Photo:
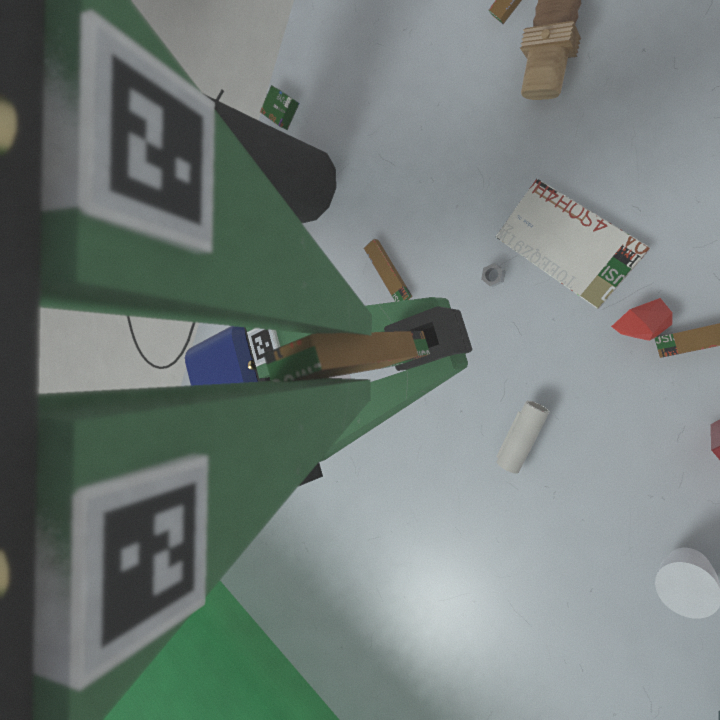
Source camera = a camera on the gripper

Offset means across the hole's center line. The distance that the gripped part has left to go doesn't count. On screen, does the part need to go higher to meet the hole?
Yes

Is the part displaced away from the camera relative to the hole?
No

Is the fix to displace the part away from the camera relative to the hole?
Yes

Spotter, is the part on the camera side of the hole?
Yes

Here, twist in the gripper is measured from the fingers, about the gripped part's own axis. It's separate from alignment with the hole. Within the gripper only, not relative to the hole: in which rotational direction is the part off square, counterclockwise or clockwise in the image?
Counterclockwise
